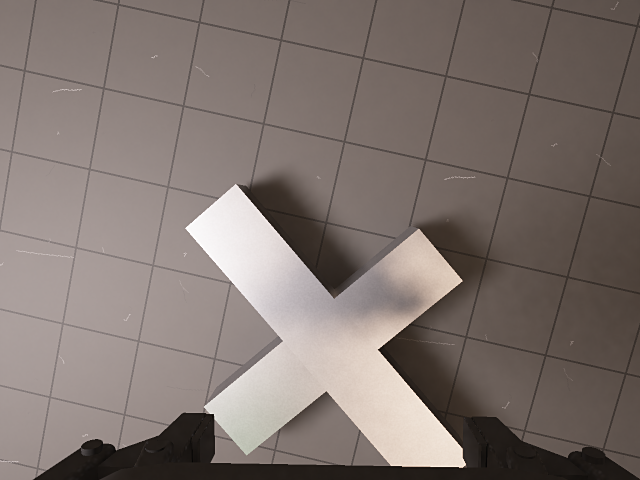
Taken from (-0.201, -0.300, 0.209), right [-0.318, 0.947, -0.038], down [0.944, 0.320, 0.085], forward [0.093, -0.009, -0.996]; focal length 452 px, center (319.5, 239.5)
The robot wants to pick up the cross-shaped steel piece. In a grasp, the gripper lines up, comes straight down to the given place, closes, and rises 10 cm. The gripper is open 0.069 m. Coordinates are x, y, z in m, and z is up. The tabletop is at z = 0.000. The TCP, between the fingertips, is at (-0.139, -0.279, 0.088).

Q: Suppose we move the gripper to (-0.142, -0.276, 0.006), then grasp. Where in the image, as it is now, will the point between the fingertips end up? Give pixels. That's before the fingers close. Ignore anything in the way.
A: (346, 341)

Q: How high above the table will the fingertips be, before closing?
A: 0.006 m

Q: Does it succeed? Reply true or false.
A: false
